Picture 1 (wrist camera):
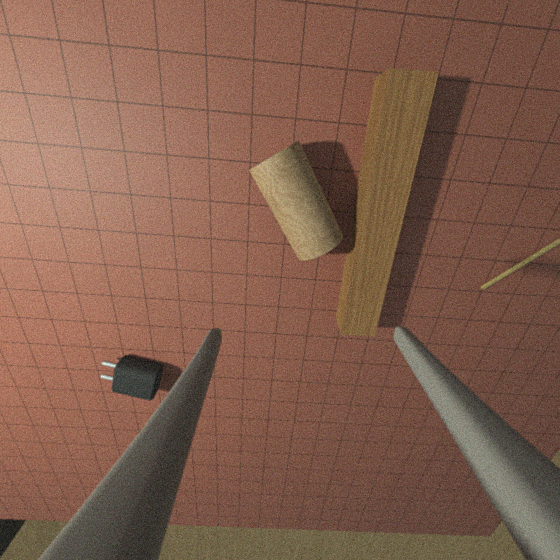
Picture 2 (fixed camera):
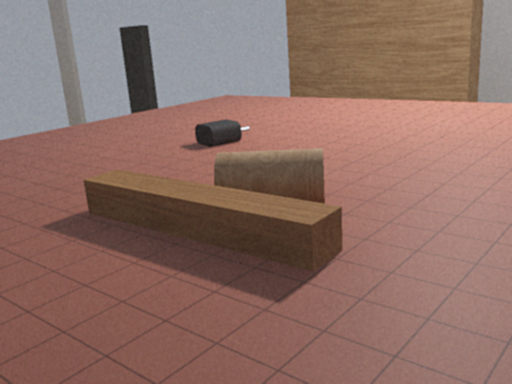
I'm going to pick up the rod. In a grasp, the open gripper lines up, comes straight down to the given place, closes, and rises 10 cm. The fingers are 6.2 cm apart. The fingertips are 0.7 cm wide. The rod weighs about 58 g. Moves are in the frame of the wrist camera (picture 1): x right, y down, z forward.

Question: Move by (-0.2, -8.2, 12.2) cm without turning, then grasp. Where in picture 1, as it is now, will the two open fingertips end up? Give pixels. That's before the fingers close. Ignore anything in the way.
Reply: (251, 202) and (328, 201)

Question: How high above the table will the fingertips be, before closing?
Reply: 0.7 cm

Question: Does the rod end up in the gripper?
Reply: Yes

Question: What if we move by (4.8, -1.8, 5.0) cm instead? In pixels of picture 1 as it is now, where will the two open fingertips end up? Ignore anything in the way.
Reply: (330, 283) and (445, 282)

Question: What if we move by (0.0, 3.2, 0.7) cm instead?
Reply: (225, 414) and (386, 413)
